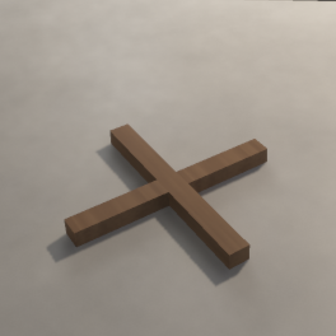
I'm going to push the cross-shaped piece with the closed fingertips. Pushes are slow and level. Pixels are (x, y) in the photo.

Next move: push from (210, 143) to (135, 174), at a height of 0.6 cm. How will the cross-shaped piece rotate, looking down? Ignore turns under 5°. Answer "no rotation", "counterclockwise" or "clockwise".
counterclockwise

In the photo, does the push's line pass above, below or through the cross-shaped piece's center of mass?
Above it
